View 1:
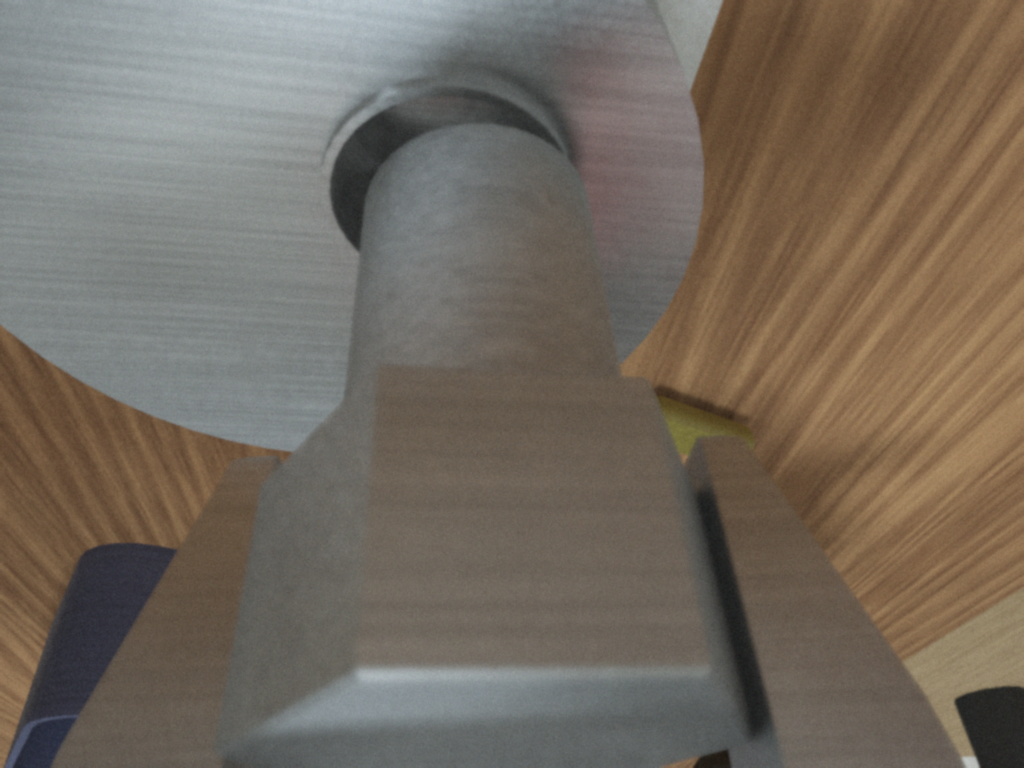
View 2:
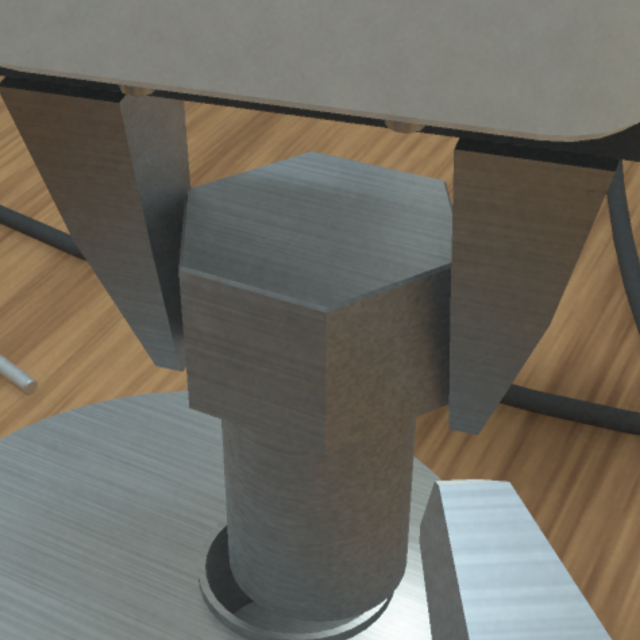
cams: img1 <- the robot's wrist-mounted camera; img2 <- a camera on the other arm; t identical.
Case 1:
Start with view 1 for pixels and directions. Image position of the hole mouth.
[448, 203]

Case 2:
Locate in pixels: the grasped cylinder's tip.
[477, 223]

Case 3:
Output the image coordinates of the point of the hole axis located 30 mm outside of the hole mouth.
[448, 364]

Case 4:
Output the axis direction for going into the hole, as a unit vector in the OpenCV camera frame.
[-0.05, -0.79, 0.62]

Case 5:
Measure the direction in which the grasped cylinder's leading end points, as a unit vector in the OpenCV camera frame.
[-0.05, -0.79, 0.62]

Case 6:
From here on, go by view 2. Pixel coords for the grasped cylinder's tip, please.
[317, 554]

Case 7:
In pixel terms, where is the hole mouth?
[296, 563]

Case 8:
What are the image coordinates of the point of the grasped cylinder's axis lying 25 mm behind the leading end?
[317, 446]

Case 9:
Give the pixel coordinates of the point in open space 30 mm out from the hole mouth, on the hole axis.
[295, 436]

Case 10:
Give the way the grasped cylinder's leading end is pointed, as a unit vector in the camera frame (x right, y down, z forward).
[0.05, 0.79, 0.61]

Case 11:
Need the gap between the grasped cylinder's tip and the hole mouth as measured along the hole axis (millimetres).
4.2 mm

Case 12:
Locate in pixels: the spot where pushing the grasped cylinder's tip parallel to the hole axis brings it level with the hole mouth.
[317, 571]

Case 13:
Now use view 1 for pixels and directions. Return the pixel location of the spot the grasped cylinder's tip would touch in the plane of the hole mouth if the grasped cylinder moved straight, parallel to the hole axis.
[477, 204]
